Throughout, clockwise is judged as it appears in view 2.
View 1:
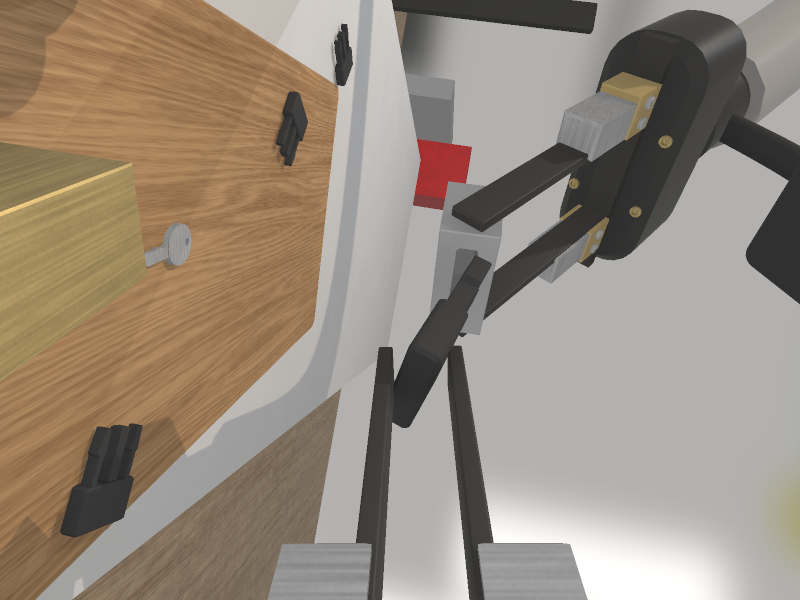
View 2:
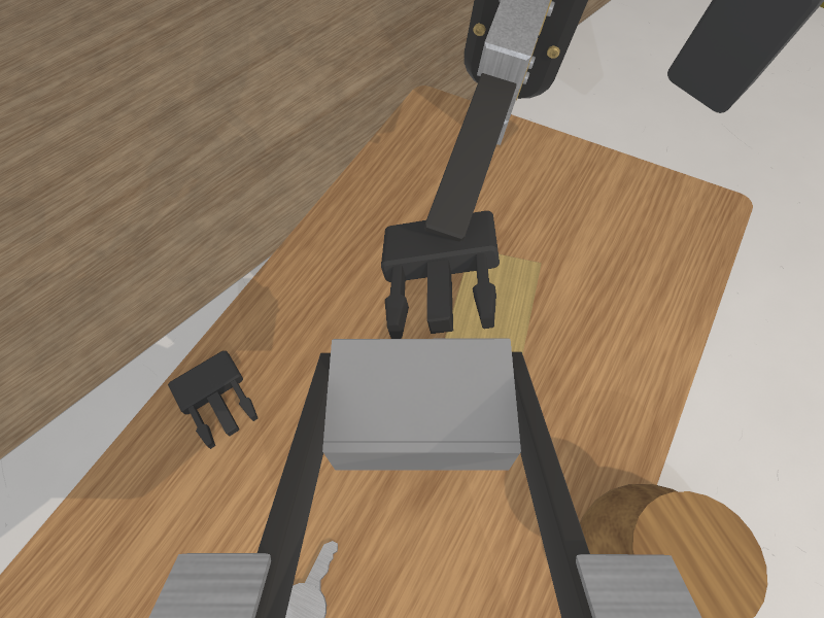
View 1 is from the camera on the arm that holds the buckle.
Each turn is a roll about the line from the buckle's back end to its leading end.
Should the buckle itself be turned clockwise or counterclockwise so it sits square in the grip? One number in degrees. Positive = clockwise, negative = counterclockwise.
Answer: 17
